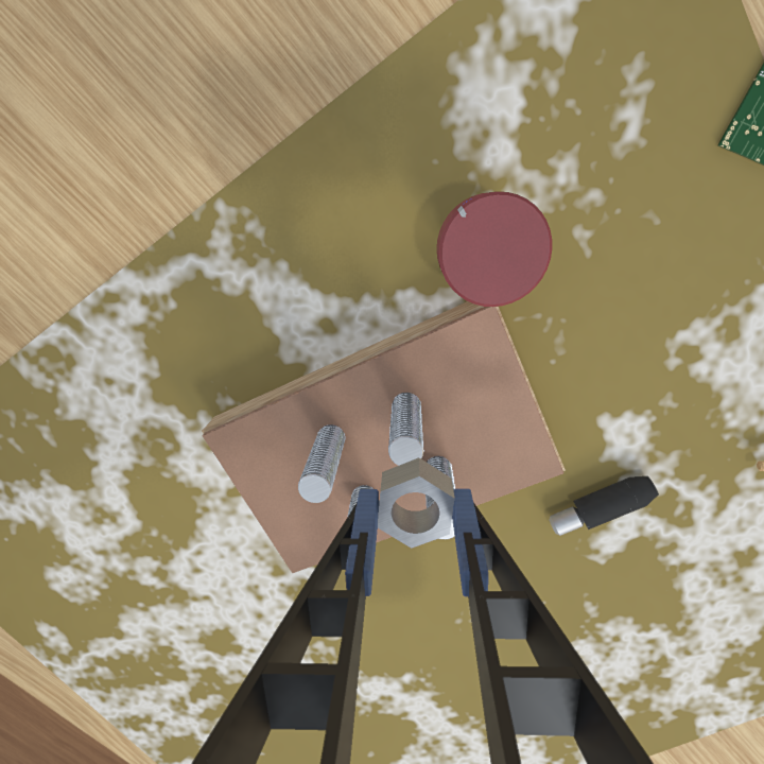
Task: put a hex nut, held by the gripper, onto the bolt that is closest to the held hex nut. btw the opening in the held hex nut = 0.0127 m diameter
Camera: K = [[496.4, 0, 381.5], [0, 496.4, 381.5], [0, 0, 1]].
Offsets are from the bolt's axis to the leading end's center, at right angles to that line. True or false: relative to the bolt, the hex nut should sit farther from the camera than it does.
True
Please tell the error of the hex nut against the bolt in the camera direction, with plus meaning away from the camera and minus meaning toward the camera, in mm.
-2.0 mm
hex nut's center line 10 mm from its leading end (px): [415, 512]
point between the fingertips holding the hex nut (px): [414, 499]
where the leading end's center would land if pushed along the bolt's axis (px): [413, 447]
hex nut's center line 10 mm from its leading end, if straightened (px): [415, 512]
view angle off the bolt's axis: 28°
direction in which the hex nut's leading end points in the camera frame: [0.05, -0.34, 0.94]
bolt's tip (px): [405, 452]
